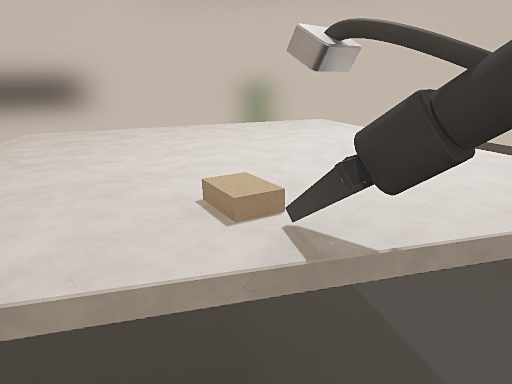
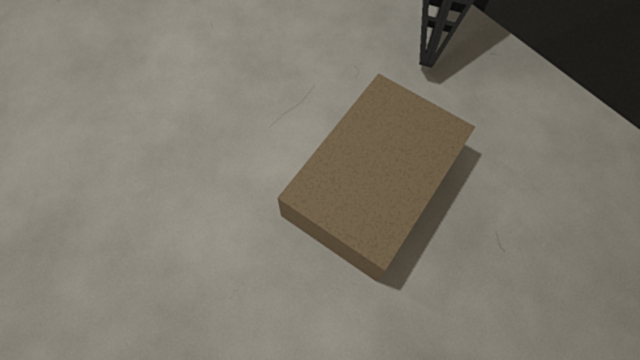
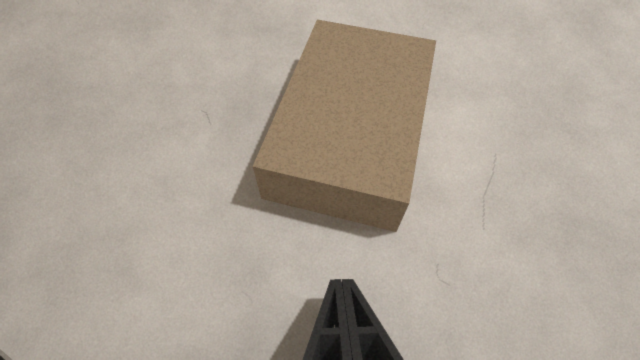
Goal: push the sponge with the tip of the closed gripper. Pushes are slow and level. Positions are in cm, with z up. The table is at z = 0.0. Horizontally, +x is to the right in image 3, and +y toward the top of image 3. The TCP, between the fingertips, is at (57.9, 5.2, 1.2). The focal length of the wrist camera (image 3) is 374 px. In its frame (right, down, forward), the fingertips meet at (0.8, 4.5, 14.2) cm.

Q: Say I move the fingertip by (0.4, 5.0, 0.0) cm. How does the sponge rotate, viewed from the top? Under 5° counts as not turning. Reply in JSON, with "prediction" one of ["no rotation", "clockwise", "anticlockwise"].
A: {"prediction": "no rotation"}

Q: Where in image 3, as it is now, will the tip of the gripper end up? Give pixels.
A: (346, 183)

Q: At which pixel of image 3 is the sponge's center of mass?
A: (353, 115)

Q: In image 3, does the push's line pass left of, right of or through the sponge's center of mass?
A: Through it

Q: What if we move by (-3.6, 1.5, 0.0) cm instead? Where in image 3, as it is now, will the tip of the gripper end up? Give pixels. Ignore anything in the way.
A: (250, 259)
